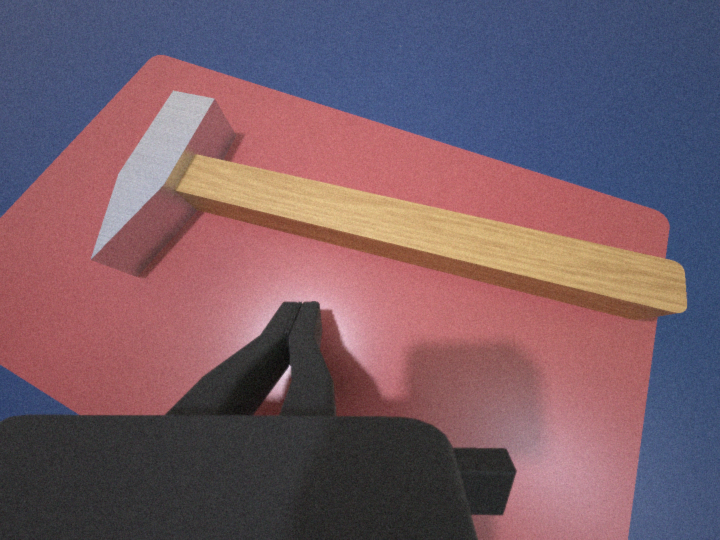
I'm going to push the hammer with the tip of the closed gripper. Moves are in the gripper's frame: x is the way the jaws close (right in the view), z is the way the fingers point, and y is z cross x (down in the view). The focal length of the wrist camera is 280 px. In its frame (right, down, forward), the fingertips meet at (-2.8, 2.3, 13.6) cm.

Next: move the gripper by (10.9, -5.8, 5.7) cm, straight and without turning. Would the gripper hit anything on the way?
Yes.
